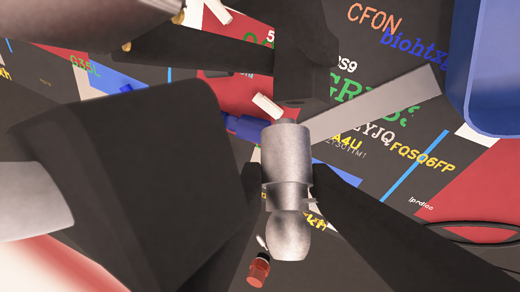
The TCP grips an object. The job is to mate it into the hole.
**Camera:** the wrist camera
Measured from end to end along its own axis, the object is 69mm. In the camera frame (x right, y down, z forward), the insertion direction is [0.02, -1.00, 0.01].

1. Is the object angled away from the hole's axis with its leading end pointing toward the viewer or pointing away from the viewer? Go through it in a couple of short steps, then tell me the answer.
If it were straight, the object would be seen about 84° from end-on
It's seen about 66° from end-on
Its tail end leans 84 - 66 = 18° toward the viewer, so its leading end points away from the viewer
Answer: away

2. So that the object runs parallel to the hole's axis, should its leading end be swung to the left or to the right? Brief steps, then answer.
Leading end at (284, 122)
50 mm back along its center line: (287, 215)
If it were straight, that would be at (283, 211)
The difference has a component of 4.9 px to the right
At about 1.92 px/mm, that's 4.9 / 1.92 = 2.6 mm
Its tail end leans asin(2.6 / 50) = 3° that way, so its leading end points to the left
Answer: right

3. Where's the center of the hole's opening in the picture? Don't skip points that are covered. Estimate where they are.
(295, 103)

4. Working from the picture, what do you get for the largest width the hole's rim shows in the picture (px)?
20

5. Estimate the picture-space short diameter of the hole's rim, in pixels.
4

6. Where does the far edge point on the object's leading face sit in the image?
(285, 126)

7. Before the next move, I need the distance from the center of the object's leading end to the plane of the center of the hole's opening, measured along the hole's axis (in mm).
16.3

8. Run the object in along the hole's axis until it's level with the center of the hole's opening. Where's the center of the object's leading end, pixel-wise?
(285, 93)
